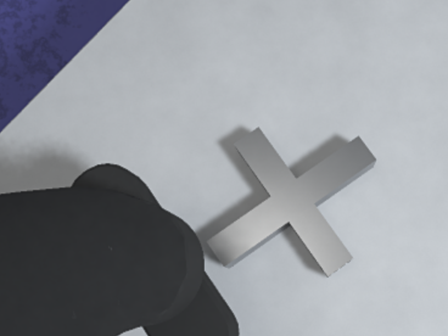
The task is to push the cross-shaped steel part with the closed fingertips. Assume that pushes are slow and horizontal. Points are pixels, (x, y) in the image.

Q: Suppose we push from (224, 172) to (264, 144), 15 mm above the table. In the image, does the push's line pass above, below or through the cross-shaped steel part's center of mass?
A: Above it

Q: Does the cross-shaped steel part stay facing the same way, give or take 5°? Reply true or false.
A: false
